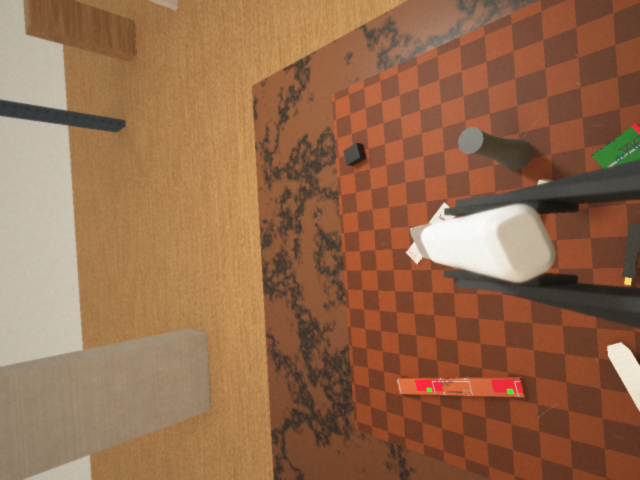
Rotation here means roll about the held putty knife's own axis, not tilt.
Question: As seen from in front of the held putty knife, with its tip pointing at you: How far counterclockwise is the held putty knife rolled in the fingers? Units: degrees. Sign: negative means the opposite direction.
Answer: -26
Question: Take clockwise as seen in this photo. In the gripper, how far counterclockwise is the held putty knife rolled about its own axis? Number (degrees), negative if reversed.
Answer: 26
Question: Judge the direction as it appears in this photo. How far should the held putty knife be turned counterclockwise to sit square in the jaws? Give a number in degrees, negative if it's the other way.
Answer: -26
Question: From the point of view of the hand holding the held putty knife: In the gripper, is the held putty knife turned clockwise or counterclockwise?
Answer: counterclockwise
